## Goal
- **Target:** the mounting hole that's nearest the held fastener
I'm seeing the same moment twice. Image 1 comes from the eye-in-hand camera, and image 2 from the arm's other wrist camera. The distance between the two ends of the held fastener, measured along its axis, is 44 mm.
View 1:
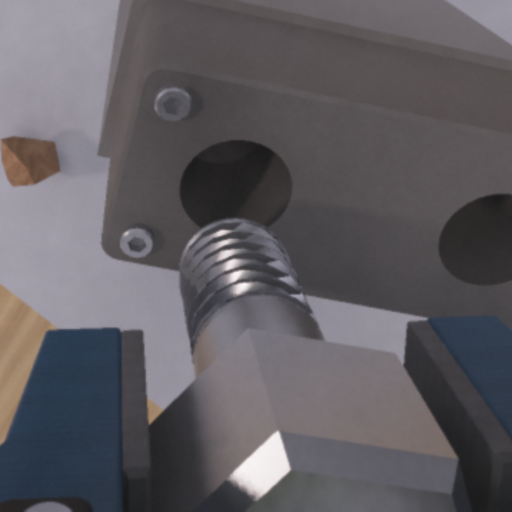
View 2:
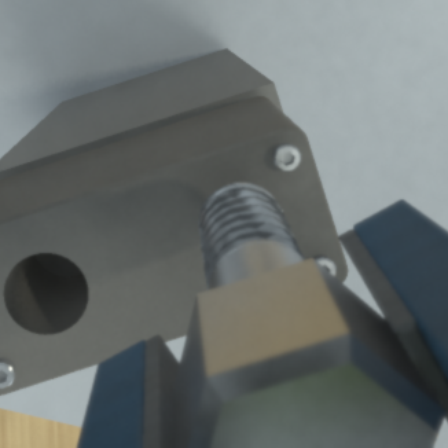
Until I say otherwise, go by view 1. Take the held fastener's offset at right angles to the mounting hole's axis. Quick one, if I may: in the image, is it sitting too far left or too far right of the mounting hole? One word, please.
left
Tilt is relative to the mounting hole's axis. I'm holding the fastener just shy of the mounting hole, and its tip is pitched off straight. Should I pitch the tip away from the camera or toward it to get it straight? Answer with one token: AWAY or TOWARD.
TOWARD
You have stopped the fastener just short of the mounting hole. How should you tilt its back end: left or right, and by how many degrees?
Left, 4°
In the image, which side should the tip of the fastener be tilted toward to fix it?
Right
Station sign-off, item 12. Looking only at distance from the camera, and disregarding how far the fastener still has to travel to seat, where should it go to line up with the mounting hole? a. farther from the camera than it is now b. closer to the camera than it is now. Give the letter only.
b
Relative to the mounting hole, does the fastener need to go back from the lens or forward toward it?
Forward toward the lens, 6.0 mm.
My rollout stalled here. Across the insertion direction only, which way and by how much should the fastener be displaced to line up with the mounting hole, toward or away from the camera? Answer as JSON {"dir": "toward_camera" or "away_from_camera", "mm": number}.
{"dir": "toward_camera", "mm": 6.0}
